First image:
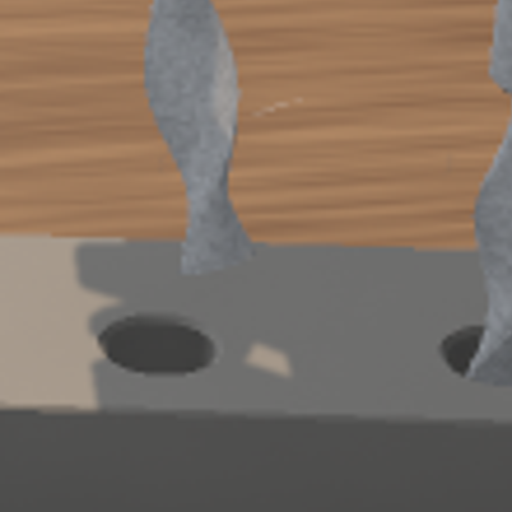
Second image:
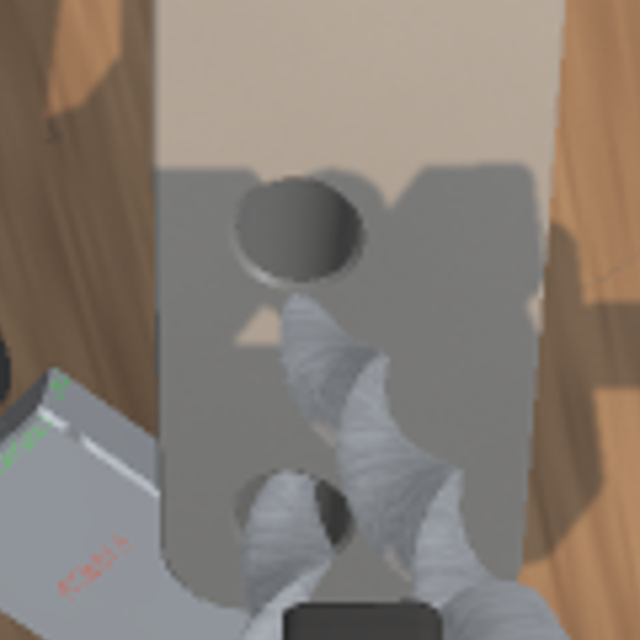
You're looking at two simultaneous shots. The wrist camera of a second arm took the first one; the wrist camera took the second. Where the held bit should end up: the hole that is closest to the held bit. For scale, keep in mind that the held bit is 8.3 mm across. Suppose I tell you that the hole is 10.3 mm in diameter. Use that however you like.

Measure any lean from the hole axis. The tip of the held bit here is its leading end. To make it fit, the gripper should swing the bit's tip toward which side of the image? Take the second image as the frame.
Right
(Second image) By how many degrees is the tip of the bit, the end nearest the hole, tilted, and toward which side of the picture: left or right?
15° to the left
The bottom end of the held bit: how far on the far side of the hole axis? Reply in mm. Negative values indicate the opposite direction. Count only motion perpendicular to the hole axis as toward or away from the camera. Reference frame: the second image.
+4.7
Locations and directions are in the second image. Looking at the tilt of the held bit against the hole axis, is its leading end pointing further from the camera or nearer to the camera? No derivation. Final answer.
Further
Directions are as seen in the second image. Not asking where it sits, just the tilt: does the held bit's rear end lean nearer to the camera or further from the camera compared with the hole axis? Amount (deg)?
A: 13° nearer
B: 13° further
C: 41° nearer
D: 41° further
A
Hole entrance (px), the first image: [160, 343]
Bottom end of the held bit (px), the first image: [218, 264]
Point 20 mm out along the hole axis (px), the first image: [171, 145]
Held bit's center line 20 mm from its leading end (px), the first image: [186, 46]
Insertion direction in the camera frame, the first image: [-0.02, 0.84, 0.54]
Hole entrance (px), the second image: [296, 235]
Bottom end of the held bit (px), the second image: [315, 331]
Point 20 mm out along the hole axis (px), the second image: [276, 371]
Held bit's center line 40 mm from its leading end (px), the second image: [446, 562]
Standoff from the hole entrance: 7.2 mm
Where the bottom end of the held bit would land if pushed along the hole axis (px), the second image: [321, 284]
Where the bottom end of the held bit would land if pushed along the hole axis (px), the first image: [213, 333]
